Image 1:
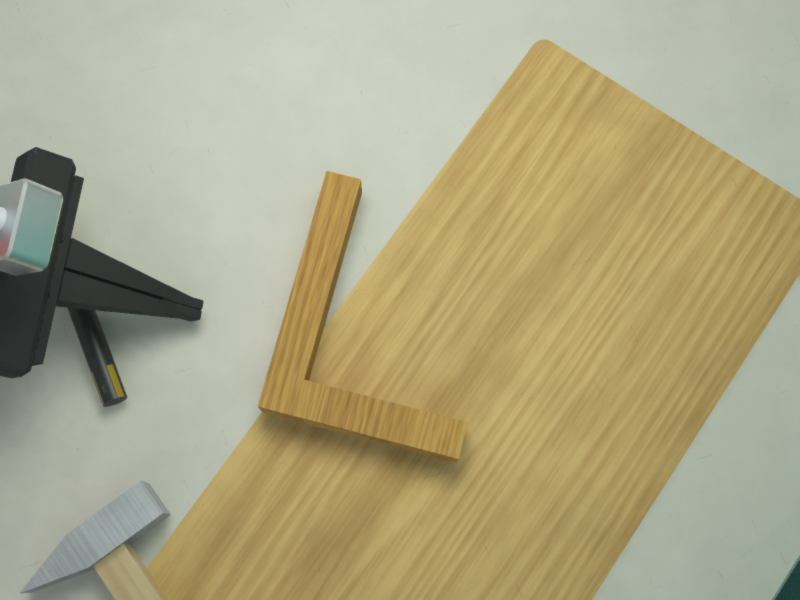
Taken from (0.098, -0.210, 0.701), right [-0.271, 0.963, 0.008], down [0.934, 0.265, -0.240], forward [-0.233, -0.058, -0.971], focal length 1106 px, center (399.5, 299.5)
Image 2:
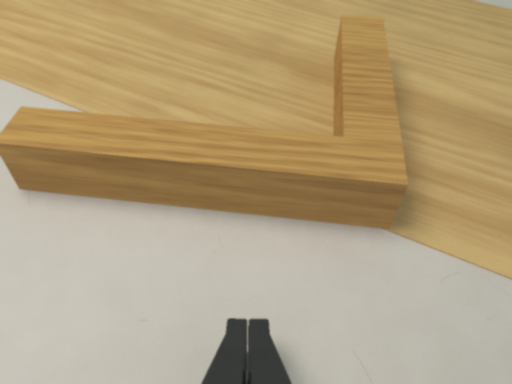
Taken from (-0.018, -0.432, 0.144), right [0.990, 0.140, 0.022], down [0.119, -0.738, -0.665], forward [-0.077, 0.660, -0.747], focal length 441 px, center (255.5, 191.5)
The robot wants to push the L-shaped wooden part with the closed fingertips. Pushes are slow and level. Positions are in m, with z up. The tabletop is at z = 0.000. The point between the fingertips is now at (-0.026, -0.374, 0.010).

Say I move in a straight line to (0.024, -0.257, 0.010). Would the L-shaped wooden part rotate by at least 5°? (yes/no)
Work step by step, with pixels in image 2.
The push goes from (247, 337) to (387, 120).
In image 2, it goes mostly up.
The center of mass is at (272, 133). Projected to the push's height, it's at (272, 139).
The push's line passes right of the center of mass.
Pushing up, right of the center of mass, turns it counterclockwise.
Answer: yes

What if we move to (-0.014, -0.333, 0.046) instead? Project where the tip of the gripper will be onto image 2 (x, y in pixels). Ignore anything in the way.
(305, 168)
